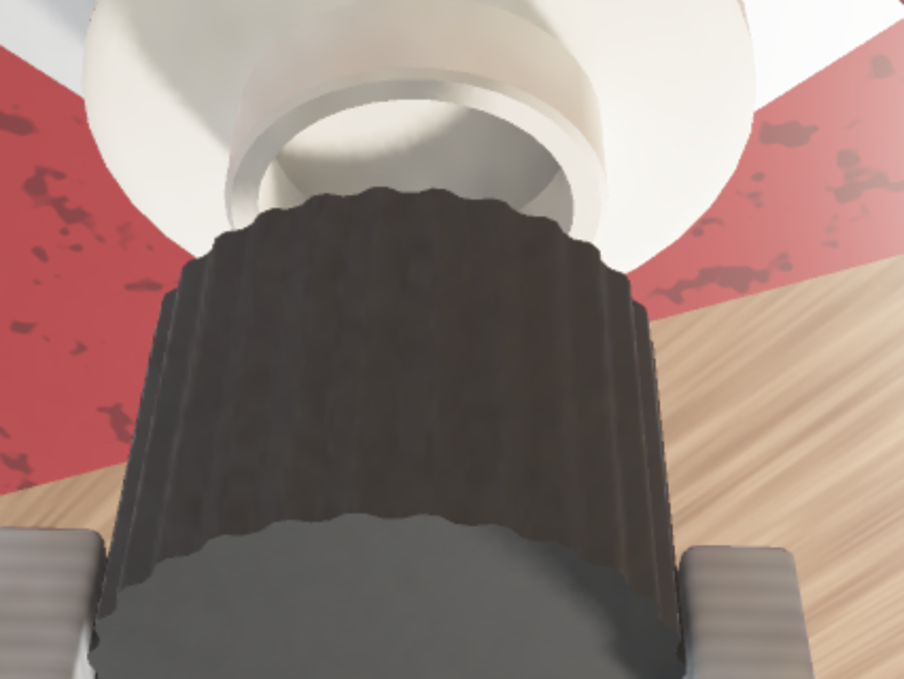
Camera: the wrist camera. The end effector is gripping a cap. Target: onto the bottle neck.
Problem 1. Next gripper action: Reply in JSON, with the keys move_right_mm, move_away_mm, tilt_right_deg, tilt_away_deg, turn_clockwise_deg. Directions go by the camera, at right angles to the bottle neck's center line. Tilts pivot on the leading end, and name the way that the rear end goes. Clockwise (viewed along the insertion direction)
{"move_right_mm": 0.5, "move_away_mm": 0.2, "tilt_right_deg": 0, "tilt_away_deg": 0, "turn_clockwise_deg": 0}
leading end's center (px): (405,357)
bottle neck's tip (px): (416,212)
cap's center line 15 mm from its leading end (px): (397,514)
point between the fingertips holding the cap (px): (393,572)
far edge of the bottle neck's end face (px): (411,328)
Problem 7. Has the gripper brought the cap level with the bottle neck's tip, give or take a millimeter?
no
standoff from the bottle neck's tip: 16.6 mm
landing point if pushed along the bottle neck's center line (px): (411,211)
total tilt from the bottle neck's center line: 0°
